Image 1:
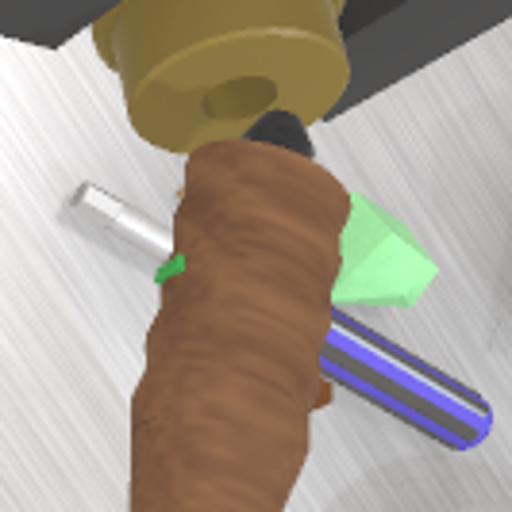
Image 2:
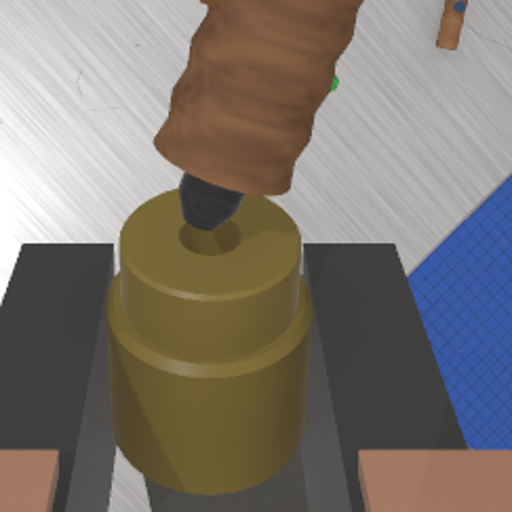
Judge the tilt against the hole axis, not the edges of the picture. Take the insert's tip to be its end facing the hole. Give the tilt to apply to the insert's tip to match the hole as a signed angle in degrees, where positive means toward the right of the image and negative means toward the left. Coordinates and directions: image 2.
+19°
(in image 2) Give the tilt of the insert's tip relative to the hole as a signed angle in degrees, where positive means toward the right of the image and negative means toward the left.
-19°
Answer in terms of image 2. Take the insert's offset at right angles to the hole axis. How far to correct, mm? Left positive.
-1.1 mm
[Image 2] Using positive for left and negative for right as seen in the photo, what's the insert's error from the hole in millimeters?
+1.1 mm
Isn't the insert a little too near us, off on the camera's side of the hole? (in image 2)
Yes
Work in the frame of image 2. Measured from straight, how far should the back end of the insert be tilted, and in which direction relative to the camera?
10°, toward the camera
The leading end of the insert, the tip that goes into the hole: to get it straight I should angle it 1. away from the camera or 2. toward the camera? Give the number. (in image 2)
1
